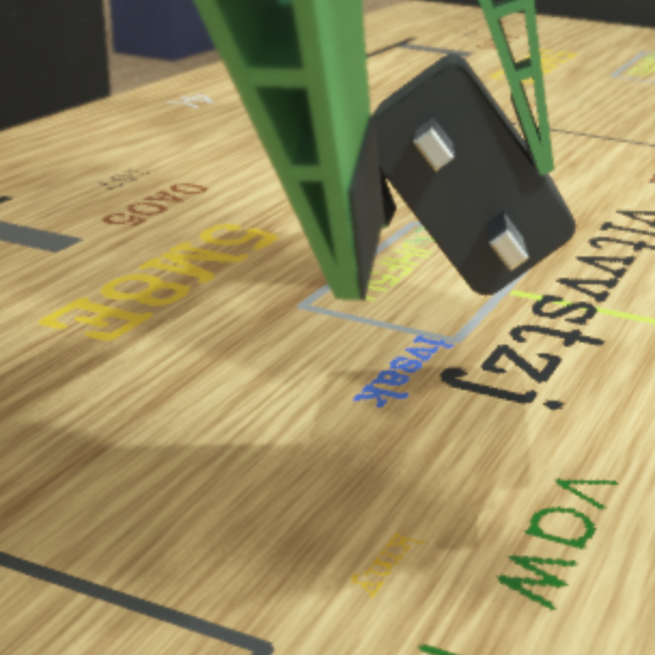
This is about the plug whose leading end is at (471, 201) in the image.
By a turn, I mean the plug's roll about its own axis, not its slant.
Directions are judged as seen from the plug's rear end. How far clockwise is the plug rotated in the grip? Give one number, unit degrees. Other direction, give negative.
+17
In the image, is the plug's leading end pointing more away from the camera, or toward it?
Toward
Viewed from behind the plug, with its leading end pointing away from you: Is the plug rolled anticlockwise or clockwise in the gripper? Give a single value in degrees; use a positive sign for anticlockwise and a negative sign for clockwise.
-17
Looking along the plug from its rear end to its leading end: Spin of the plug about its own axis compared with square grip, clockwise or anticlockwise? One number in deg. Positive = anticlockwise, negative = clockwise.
-17
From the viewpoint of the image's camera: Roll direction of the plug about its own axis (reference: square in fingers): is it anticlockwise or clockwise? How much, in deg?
Anticlockwise, 17°
